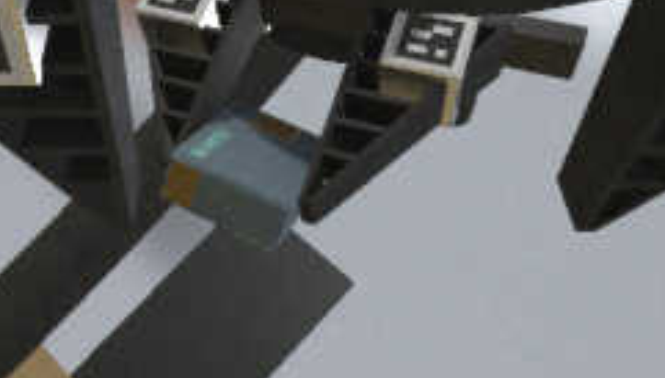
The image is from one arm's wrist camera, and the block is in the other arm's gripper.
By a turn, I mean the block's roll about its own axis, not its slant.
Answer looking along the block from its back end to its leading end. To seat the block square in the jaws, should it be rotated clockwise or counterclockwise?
clockwise
